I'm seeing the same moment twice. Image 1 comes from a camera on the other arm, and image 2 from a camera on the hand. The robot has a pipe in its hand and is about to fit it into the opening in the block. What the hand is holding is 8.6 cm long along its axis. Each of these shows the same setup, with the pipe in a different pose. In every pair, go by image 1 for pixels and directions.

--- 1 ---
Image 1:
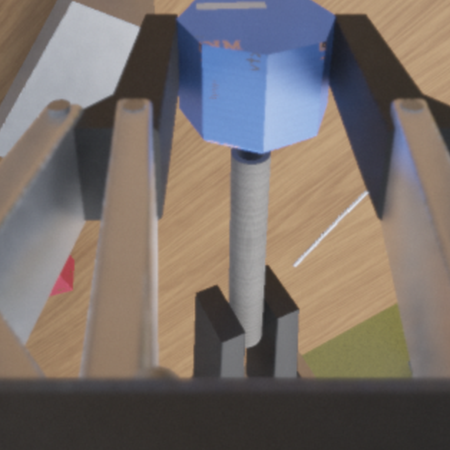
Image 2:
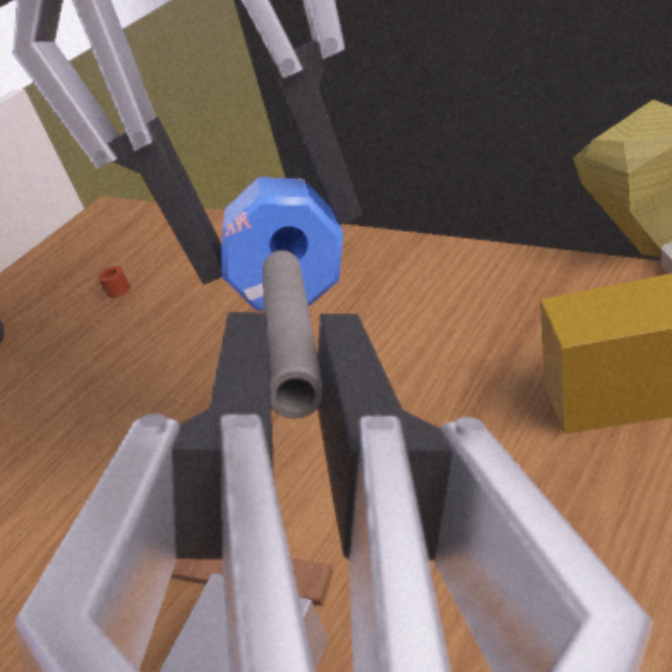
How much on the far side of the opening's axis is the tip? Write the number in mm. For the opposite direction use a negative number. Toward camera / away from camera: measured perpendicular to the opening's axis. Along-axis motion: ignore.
+2

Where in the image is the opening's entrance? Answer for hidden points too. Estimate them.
[267, 118]

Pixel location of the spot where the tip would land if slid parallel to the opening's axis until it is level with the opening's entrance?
[252, 113]

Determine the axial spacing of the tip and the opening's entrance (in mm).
15

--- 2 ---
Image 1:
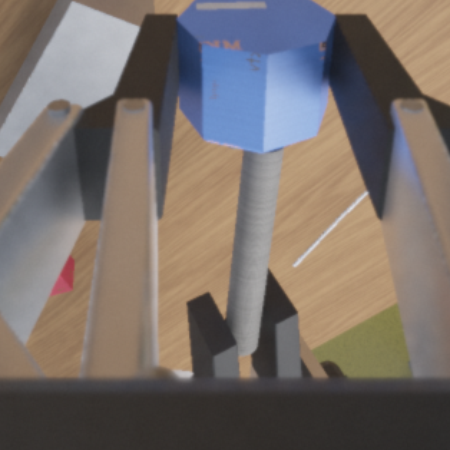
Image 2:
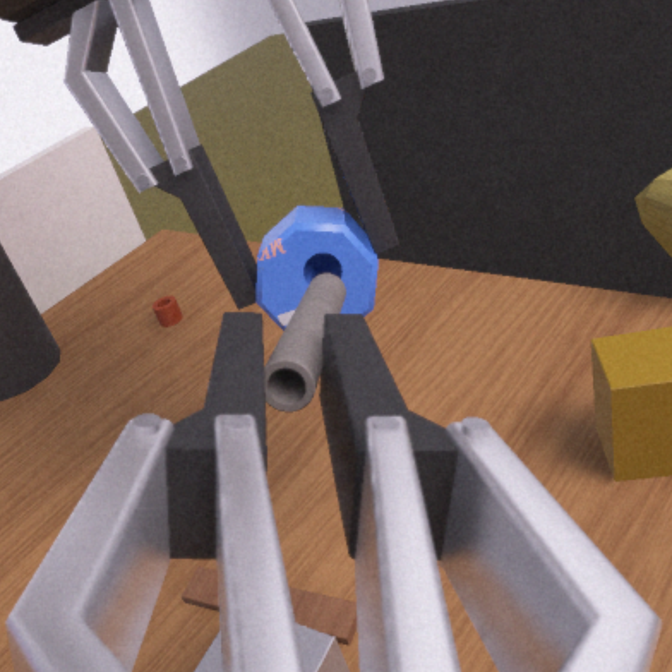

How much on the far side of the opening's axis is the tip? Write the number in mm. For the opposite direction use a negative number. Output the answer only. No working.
+4

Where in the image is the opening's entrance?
[267, 118]

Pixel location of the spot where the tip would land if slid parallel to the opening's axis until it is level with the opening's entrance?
[265, 110]

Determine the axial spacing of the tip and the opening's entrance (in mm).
12

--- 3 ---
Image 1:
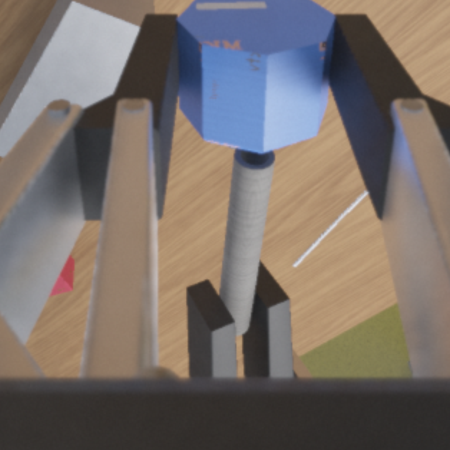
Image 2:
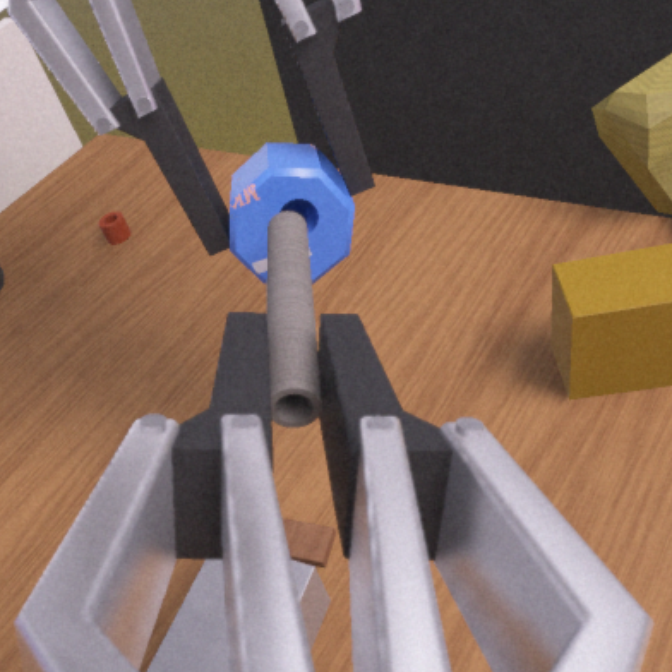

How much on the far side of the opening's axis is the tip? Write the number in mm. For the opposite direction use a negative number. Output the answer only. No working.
-3

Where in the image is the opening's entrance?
[267, 118]

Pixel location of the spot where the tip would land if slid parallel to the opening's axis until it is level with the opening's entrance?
[255, 122]

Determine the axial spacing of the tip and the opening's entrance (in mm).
12

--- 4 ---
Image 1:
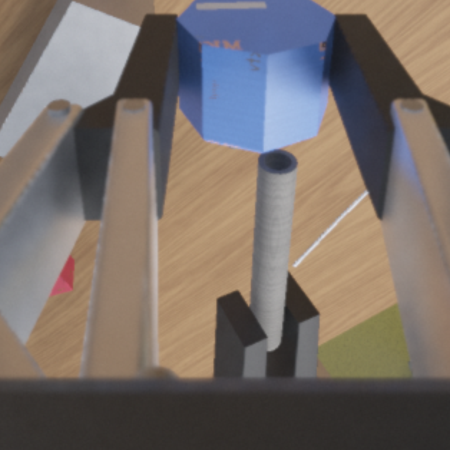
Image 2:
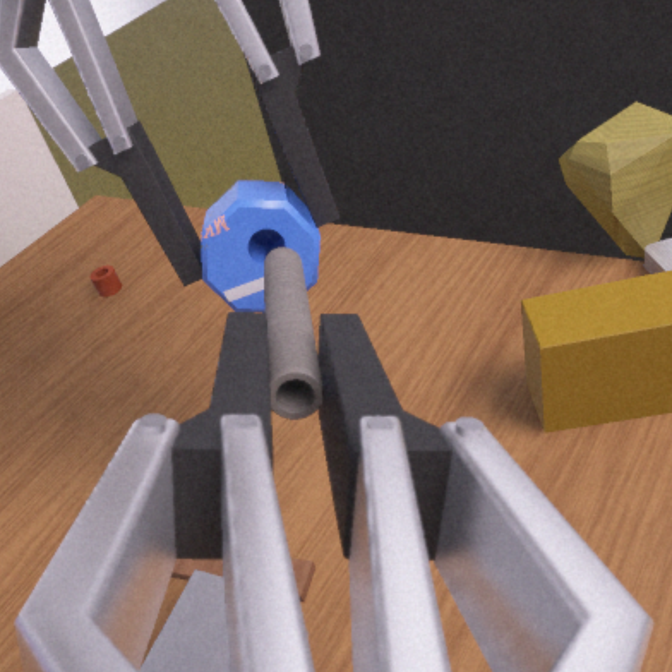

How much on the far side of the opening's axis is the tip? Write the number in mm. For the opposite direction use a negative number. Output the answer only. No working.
+3

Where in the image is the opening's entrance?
[267, 118]

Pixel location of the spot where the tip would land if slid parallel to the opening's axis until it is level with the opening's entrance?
[280, 113]

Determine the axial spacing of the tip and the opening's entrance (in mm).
19
